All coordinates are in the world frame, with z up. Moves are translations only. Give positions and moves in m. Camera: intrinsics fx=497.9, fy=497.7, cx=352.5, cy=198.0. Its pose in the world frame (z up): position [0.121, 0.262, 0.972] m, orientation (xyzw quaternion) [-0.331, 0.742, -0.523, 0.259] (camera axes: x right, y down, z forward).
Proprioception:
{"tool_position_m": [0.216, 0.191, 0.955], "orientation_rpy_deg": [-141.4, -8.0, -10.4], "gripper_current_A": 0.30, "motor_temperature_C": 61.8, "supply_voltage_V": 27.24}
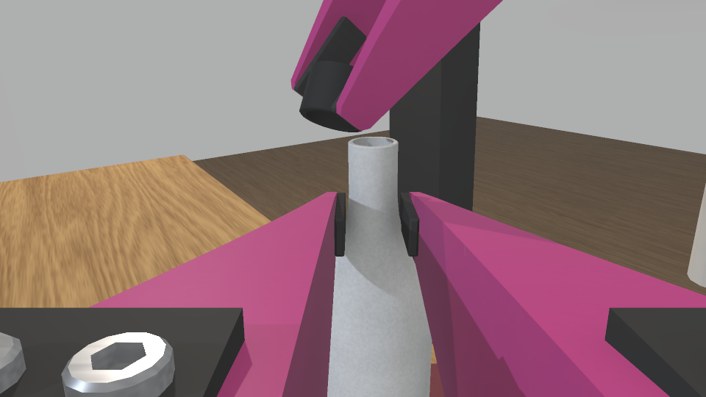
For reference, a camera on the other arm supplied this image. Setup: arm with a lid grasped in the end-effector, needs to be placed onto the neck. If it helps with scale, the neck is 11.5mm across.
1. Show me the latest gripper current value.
0.30 A

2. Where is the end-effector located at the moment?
[0.216, 0.191, 0.955]

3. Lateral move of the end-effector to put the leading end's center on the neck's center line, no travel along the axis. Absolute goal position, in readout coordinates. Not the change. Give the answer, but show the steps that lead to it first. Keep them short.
Now at [0.216, 0.191, 0.955]
Move by [-0.010, -0.004, 0.000]
x: 0.216 - 0.010 = 0.206
y: 0.191 - 0.004 = 0.187
z: 0.955 + 0.000 = 0.955
So: [0.206, 0.187, 0.955]

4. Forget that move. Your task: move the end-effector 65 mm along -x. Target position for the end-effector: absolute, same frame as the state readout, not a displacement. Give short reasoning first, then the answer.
Now at [0.216, 0.191, 0.955]
Move by [-0.065, 0.000, 0.000]
x: 0.216 - 0.065 = 0.151
y: 0.191 + 0.000 = 0.191
z: 0.955 + 0.000 = 0.955
So: [0.151, 0.191, 0.955]
